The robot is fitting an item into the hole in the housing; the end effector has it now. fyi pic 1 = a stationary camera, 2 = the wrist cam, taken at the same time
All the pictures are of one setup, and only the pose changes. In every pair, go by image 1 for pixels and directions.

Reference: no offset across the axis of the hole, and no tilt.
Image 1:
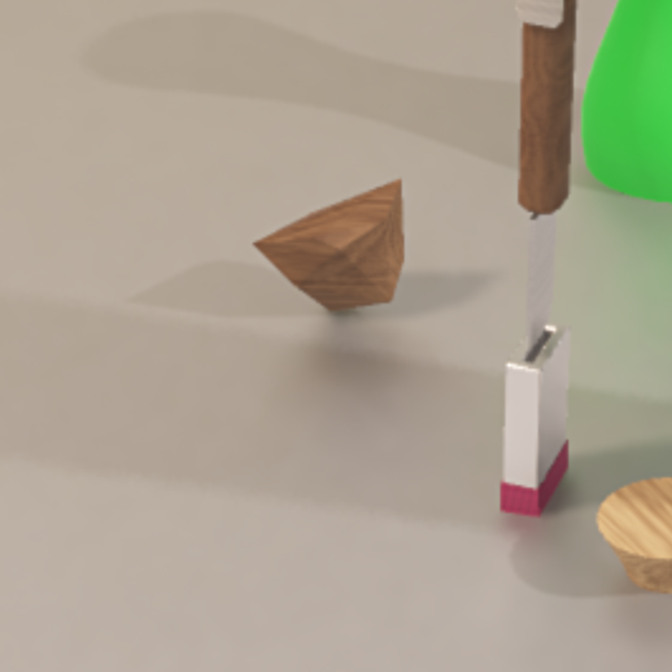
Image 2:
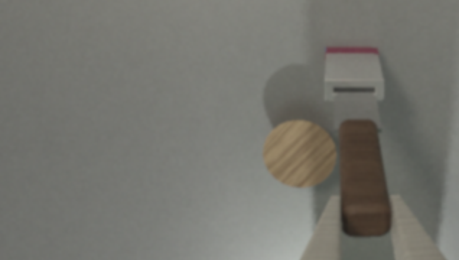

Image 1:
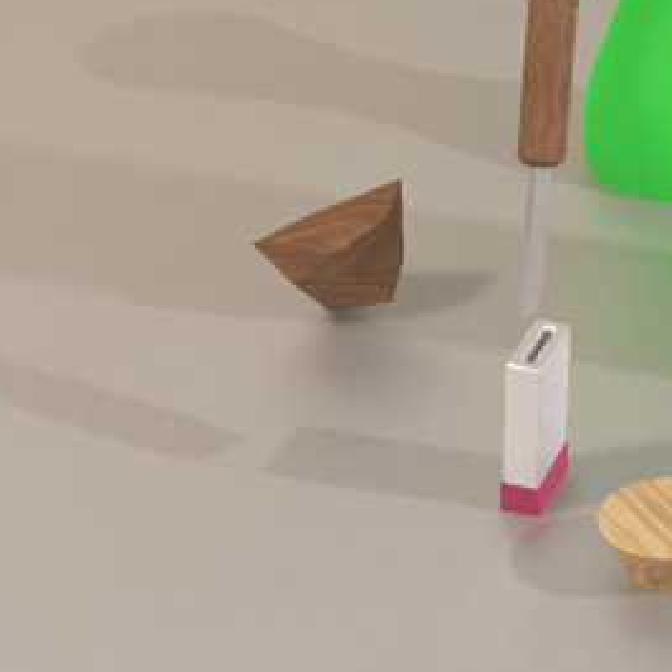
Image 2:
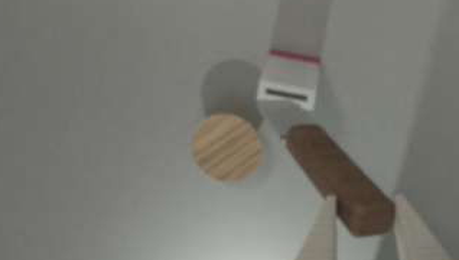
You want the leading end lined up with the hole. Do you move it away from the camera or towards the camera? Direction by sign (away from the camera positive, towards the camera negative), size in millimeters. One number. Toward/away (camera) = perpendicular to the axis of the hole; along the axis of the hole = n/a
4.6

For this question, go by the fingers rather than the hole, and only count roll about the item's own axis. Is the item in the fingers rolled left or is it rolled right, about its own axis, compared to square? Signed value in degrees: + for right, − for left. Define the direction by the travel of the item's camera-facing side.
-8

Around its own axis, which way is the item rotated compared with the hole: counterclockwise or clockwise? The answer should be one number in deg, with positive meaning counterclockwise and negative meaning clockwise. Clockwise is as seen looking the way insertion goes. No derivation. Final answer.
3

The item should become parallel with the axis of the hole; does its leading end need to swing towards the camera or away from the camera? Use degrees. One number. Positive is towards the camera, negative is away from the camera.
-21
